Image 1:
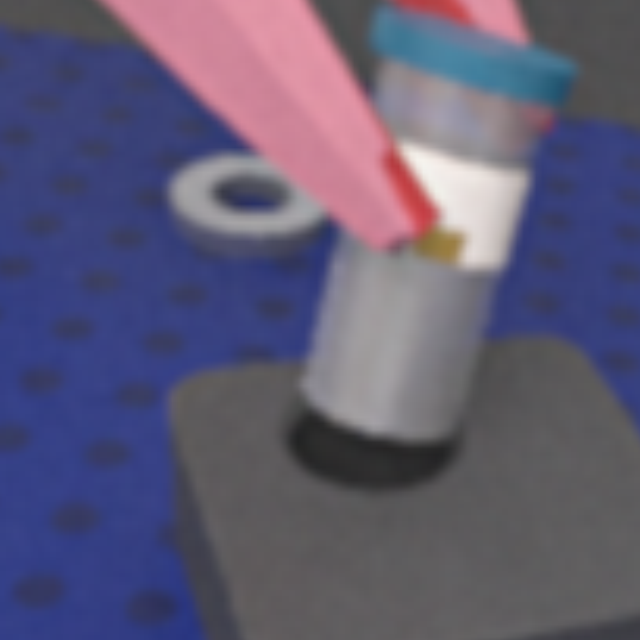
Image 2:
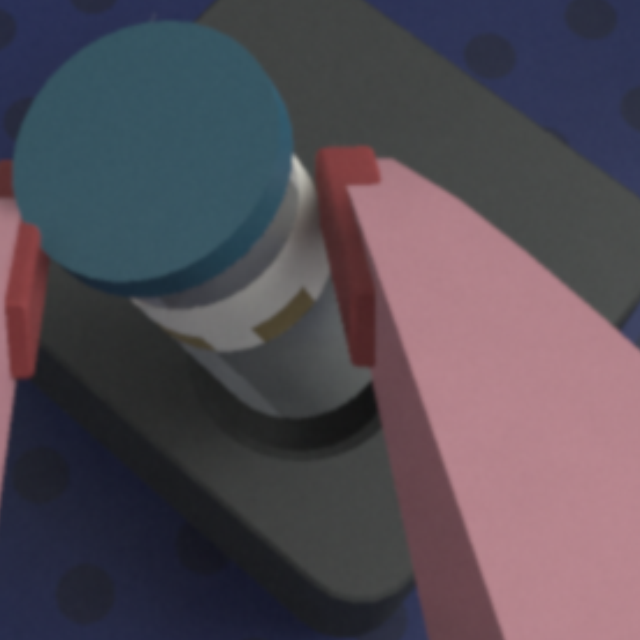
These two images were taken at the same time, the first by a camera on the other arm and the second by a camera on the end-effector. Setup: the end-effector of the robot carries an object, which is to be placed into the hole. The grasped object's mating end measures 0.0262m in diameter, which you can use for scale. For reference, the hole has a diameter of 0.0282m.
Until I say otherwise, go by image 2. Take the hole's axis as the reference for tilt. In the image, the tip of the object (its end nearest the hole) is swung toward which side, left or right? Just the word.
right
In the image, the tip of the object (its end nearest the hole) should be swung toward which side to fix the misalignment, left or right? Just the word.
left
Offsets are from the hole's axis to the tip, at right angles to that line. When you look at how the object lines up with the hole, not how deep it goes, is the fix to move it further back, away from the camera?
No
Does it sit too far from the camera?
Yes.
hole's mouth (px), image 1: x=372, y=432
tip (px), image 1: x=379, y=410
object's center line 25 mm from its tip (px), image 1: x=416, y=270
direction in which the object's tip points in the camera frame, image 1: [-0.28, 0.87, 0.41]
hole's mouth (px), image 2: x=297, y=350
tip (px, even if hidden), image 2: x=301, y=329
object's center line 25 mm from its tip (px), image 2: x=246, y=266
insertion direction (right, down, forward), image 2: [0.05, 0.44, 0.90]
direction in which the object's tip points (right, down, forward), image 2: [0.37, 0.43, 0.82]
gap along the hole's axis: 5.4 mm
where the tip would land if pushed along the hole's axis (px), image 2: x=299, y=341
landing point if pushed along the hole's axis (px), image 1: x=377, y=436
